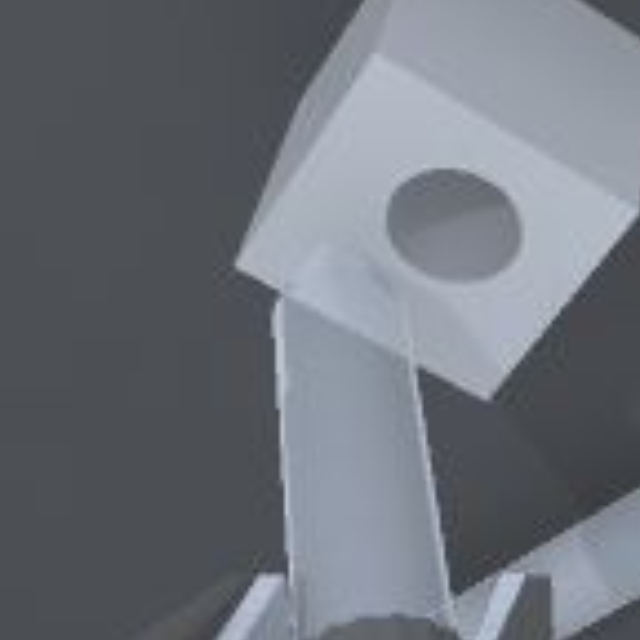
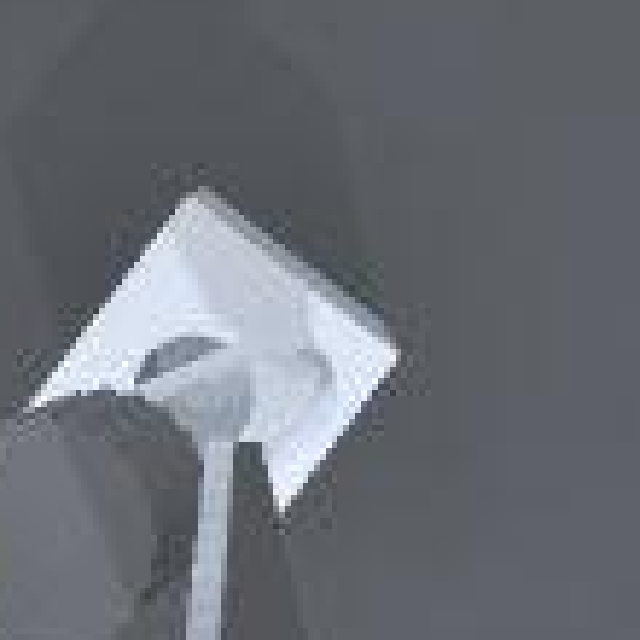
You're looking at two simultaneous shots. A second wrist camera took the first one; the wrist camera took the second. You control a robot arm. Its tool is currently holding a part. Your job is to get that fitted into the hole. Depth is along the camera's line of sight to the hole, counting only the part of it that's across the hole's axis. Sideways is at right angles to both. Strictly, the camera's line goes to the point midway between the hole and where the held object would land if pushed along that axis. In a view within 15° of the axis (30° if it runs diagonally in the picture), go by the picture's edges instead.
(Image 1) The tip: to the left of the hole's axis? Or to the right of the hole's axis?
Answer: Left
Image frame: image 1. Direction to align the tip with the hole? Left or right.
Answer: Right
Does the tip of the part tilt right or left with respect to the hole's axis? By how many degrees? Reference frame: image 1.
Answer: 13° left
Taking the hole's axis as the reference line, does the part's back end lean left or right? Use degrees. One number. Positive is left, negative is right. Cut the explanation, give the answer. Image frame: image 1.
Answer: -13
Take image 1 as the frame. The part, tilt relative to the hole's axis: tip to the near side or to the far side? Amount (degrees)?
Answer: 5° to the far side
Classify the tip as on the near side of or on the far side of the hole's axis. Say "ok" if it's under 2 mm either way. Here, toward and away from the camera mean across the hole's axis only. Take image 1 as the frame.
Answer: Far side
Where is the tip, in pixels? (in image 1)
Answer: (333, 254)
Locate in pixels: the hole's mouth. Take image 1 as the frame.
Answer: (454, 227)
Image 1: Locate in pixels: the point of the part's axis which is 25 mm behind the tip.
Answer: (347, 382)
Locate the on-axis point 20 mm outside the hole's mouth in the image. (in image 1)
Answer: (428, 331)
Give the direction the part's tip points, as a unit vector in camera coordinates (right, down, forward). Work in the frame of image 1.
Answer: [-0.24, -0.64, 0.73]
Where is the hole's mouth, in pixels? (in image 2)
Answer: (193, 396)
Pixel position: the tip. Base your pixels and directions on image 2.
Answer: (304, 373)
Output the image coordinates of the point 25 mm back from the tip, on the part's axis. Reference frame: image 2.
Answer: (252, 406)
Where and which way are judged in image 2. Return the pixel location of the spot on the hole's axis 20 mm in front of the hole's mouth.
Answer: (181, 424)
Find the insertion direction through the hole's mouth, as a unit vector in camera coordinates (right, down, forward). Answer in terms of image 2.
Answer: [0.00, 0.02, 1.00]
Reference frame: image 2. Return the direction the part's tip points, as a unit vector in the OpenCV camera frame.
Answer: [0.24, 0.02, 0.97]
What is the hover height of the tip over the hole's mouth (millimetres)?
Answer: 1
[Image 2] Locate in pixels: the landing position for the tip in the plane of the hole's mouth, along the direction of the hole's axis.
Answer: (304, 372)
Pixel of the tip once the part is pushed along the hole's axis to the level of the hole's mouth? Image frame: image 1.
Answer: (335, 250)
